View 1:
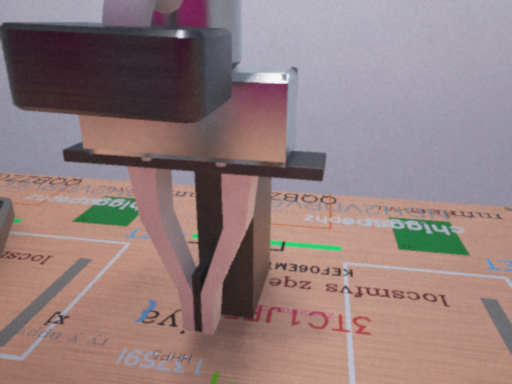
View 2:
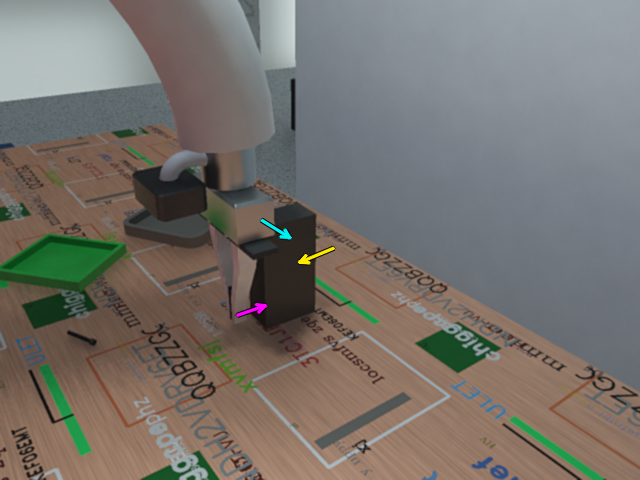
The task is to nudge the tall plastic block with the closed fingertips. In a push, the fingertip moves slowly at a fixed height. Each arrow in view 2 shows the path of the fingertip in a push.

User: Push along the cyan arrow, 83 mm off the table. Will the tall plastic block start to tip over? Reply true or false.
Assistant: true
